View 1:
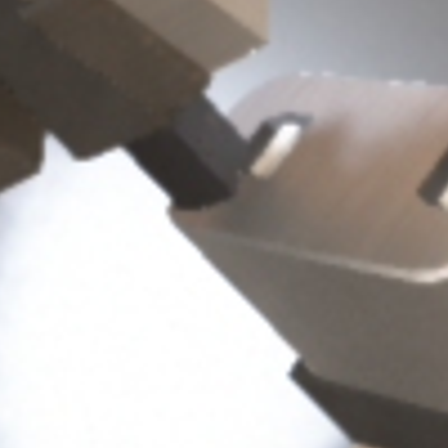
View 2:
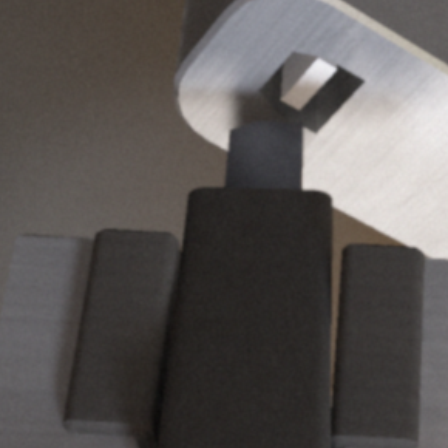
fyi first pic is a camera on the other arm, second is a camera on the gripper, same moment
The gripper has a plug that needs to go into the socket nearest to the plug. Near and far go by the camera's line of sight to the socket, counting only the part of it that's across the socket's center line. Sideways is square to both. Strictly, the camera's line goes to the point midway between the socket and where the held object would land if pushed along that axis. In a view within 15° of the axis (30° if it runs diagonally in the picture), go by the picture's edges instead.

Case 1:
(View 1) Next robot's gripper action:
Roll the plug 34° clockwise, as seen from its back end. Move the plug 6.8 mm right and 2.6 mm away from the camera. Then slide it straight in.
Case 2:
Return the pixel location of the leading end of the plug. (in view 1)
(214, 182)
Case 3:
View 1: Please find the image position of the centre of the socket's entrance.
(269, 143)
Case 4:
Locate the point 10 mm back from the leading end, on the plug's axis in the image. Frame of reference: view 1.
(154, 116)
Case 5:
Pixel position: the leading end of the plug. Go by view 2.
(266, 150)
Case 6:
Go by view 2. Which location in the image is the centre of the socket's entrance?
(308, 89)
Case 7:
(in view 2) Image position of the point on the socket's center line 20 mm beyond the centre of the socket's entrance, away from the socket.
(303, 233)
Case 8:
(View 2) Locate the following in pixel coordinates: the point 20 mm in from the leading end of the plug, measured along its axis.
(257, 297)
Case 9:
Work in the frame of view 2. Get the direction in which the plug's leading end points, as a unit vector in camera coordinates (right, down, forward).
[-0.02, -0.73, 0.69]
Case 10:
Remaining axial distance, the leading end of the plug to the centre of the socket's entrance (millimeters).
2.3 mm
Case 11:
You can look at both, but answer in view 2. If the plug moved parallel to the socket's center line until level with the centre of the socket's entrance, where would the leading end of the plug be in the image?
(267, 135)
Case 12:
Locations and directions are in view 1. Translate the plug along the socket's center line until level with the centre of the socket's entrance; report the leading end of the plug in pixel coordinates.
(228, 196)
